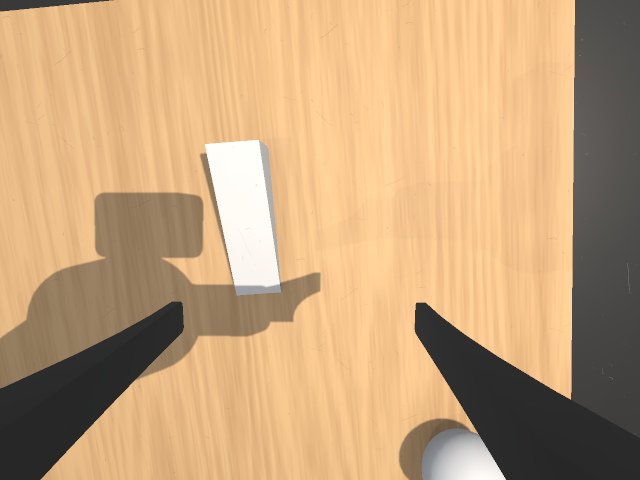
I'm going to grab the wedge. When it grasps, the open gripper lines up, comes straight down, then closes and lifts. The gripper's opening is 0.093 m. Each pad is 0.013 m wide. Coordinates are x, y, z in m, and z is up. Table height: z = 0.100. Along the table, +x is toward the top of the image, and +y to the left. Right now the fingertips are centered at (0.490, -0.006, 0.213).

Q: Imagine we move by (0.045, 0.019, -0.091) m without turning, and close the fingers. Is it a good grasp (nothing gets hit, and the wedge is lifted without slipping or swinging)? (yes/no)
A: yes

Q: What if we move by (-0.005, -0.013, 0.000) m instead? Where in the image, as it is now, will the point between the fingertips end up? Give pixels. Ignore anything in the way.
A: (330, 327)

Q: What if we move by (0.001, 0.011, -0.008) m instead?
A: (274, 307)

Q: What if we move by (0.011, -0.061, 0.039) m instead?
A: (502, 328)

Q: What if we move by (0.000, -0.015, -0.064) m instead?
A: (331, 277)

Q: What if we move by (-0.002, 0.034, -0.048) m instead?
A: (240, 287)

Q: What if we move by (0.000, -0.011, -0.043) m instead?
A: (325, 287)

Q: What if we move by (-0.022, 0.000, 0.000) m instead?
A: (299, 367)
